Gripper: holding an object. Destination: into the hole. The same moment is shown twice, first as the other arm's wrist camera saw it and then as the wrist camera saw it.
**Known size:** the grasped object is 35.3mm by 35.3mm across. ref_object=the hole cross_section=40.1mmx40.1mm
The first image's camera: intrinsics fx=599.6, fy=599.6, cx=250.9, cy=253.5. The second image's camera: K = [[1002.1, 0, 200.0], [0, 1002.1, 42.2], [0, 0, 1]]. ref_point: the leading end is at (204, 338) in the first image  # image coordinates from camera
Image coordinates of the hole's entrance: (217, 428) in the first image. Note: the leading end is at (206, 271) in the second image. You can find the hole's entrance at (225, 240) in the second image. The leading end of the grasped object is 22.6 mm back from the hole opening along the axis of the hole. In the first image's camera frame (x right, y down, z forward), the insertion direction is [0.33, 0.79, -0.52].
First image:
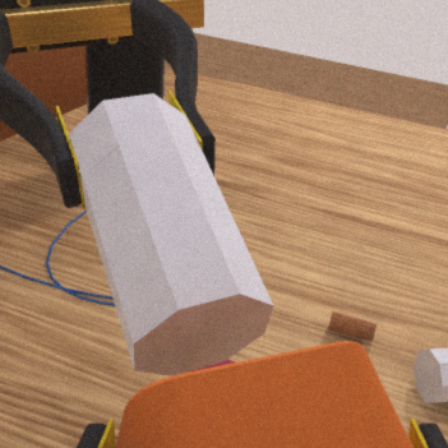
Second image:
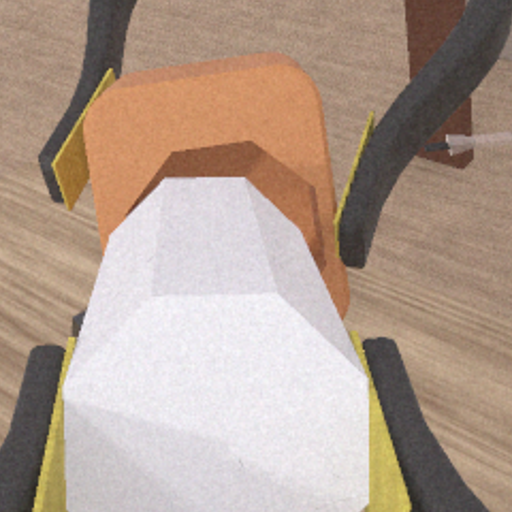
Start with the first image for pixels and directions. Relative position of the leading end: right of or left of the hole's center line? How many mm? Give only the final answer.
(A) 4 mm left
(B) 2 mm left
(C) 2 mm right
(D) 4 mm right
D
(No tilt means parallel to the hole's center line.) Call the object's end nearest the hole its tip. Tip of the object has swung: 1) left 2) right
2
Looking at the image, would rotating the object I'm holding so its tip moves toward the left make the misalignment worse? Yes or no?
No
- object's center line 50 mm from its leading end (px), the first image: (148, 191)
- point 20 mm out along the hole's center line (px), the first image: (192, 351)
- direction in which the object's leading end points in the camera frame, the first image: [0.36, 0.78, -0.50]
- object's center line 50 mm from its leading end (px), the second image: (212, 375)
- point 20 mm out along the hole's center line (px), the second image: (225, 267)
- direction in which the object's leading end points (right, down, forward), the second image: [-0.01, -0.06, 1.00]
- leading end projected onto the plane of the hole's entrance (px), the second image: (208, 239)
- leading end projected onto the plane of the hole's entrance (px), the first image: (232, 423)
